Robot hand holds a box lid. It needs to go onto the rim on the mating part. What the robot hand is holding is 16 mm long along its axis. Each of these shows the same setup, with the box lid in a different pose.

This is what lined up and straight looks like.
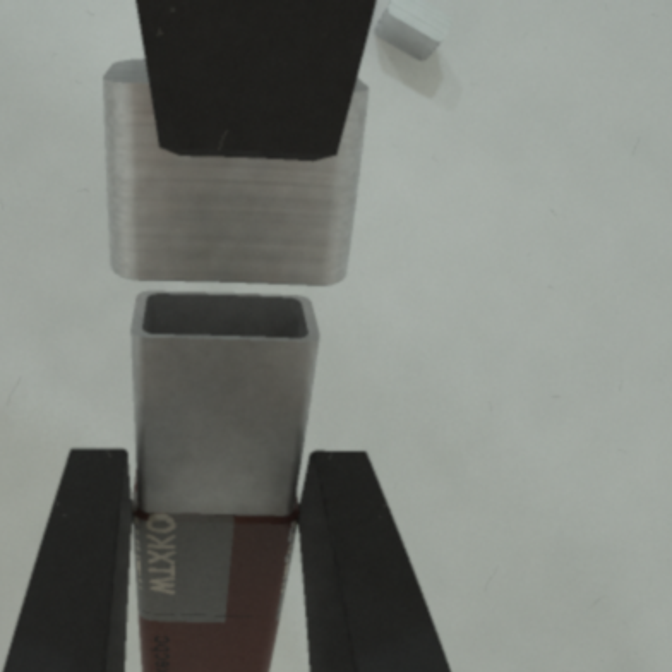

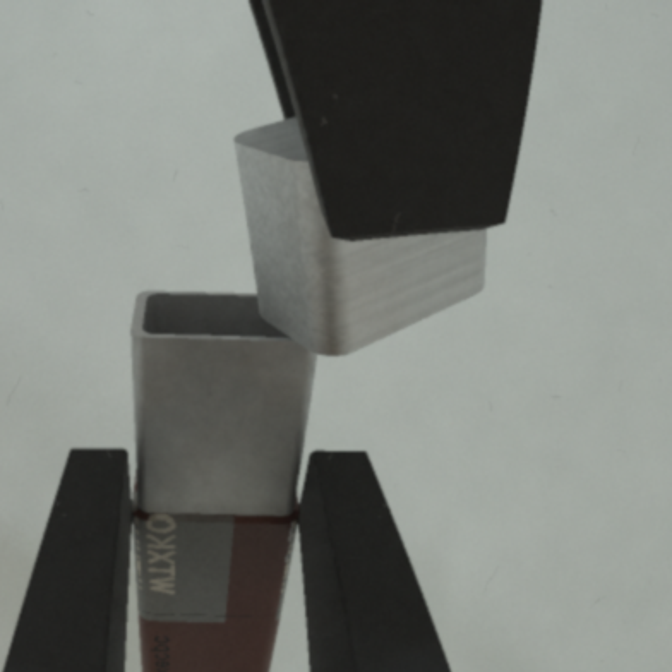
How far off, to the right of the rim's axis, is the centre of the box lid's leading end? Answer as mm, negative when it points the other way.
13
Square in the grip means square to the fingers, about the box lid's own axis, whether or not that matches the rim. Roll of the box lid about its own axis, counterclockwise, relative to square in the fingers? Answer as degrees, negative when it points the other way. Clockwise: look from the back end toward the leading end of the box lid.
29.5

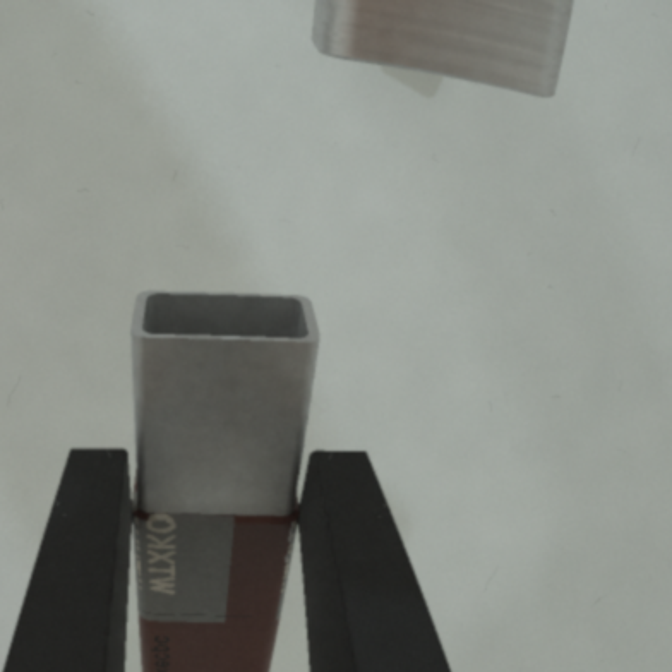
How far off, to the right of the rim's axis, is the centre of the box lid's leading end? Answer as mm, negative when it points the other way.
15
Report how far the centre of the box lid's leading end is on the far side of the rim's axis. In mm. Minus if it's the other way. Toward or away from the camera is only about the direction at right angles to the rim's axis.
5

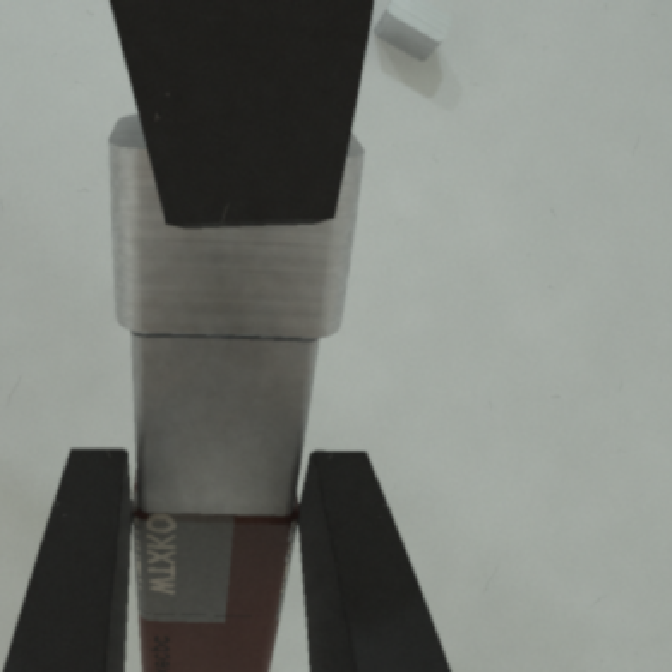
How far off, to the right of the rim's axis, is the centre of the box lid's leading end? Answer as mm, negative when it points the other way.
0
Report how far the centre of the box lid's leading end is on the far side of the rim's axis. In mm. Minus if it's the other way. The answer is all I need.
0
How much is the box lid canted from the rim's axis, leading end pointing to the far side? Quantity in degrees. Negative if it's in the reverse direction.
0.0
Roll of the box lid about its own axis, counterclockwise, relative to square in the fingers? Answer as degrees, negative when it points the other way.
-1.0

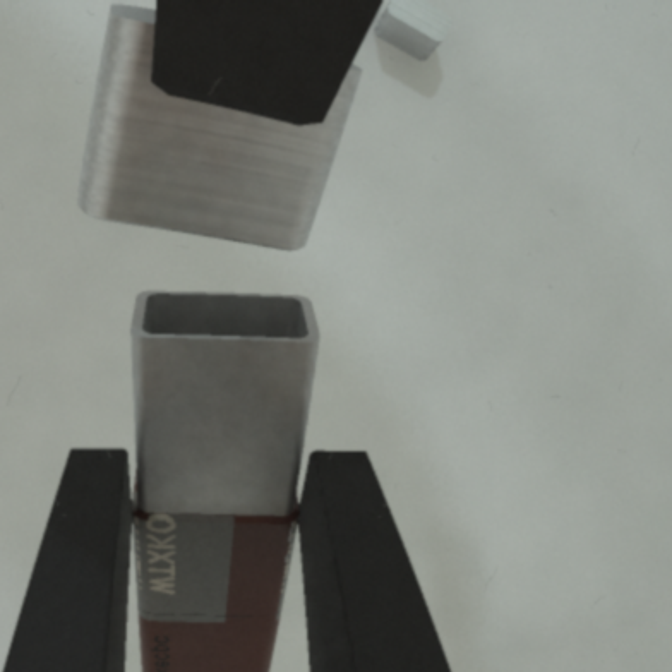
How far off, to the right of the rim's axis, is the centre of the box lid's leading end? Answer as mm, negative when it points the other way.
-3
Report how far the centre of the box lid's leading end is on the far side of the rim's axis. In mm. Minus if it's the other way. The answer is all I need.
2

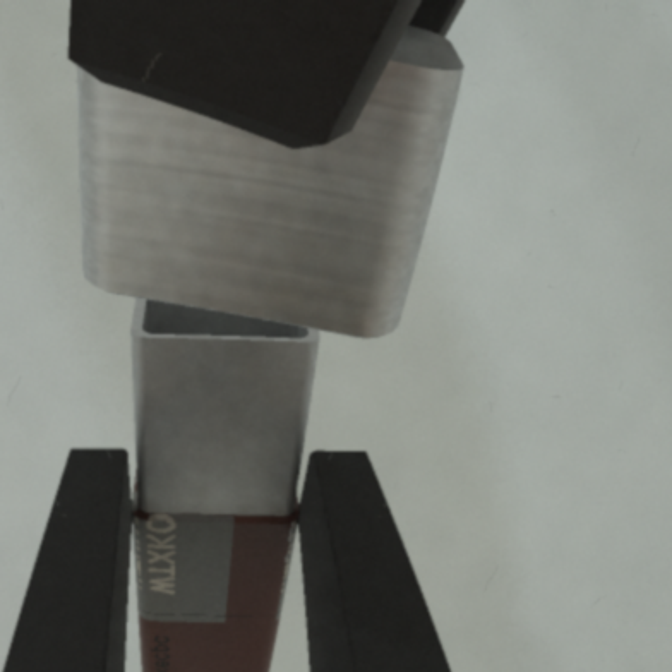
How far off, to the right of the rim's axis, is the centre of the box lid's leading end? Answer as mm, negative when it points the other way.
1
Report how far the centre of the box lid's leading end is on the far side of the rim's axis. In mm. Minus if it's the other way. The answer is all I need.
-15
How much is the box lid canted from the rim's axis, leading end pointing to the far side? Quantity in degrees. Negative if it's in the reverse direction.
5.1
